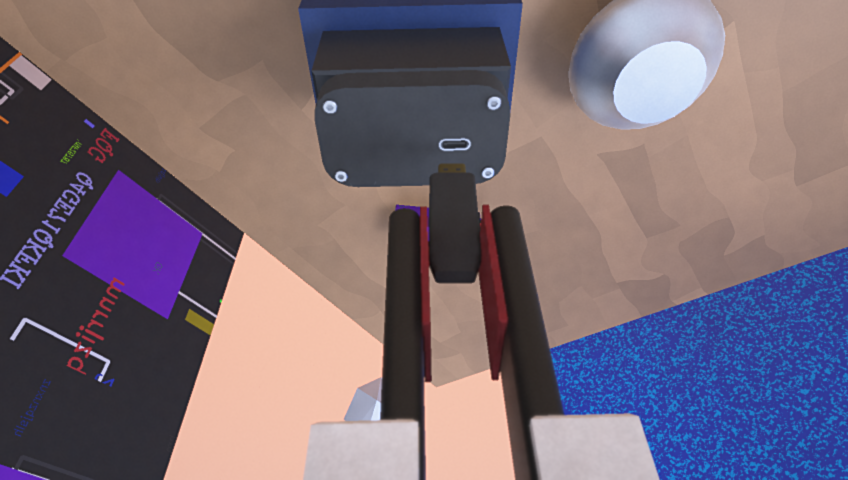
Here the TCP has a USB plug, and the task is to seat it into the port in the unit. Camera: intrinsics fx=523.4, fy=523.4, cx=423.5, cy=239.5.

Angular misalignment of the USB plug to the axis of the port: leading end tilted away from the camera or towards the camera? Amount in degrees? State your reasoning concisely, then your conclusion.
Leading end at [451, 166]
30 mm back along its center line: [453, 233]
If it were straight, that would be at [458, 235]
The difference has a component of 2.0 px towards the camera
At about 2.73 px/mm, that's 2.0 / 2.73 = 0.7 mm
Its tail end leans asin(0.7 / 30) = 1° that way, so its leading end points away from the camera
Answer: 1° away
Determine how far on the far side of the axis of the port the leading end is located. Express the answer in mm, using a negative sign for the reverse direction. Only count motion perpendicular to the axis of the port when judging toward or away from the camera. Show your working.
Leading end at [451, 166], port at [454, 144]
Gap along the axis ≈ 10.7 mm
Pushed straight in, it lands at [449, 146]
Its miss has a component of 1.0 px away from the camera
Scale that way ≈ 2.63 px/mm
Offset = 1.0 / 2.63 = 0.4 mm
Answer: 0.4
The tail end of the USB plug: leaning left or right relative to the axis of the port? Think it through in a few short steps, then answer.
Leading end at [451, 166]
30 mm back along its center line: [453, 233]
If it were straight, that would be at [458, 235]
The difference has a component of 4.1 px left
At about 3.82 px/mm, that's 4.1 / 3.82 = 1.1 mm
Its tail end leans asin(1.1 / 30) = 2° that way, so its leading end points right
Answer: left
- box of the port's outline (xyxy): [440, 140, 468, 148]
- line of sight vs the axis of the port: 35°
